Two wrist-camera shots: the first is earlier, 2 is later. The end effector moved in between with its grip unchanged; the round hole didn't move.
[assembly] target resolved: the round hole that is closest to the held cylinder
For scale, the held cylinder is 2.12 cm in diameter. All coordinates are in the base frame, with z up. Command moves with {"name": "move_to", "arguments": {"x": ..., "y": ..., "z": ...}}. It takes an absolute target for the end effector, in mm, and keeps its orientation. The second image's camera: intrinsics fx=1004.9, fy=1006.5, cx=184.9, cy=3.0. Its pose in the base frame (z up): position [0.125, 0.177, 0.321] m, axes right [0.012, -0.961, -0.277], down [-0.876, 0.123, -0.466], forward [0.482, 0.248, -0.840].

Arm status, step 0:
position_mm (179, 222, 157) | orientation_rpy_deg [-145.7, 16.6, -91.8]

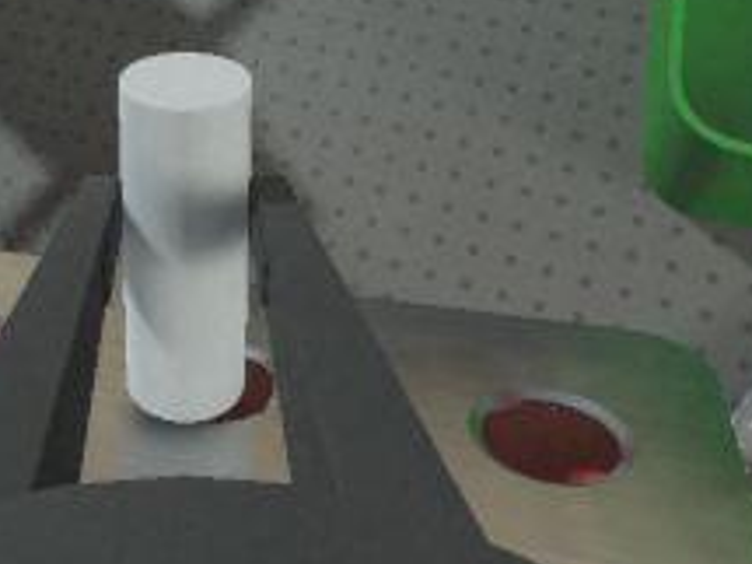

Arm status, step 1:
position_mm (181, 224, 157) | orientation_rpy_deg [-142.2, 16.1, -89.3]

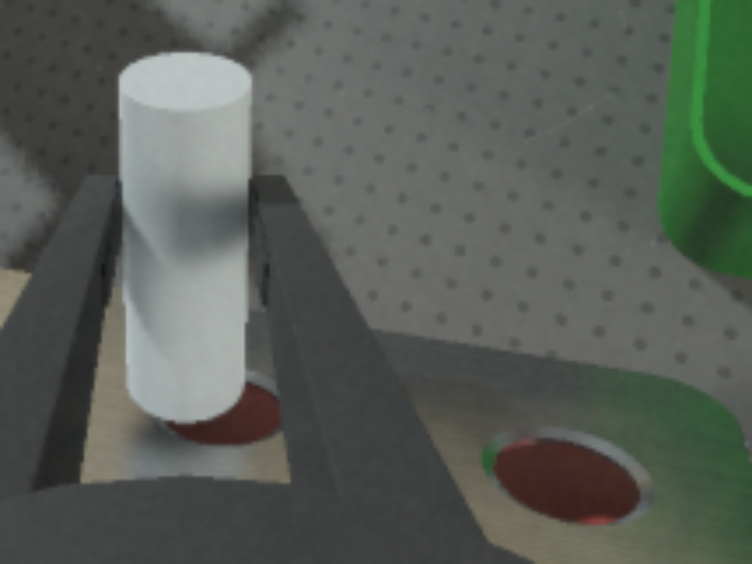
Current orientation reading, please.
[-142.2, 16.1, -89.3]
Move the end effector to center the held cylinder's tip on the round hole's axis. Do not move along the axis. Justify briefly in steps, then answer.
Now at (181, 224, 157)
Move by (0, -6, -2)
x: 181 + 0 = 181
y: 224 - 6 = 218
z: 157 - 2 = 155
So: {"name": "move_to", "arguments": {"x": 181, "y": 218, "z": 155}}
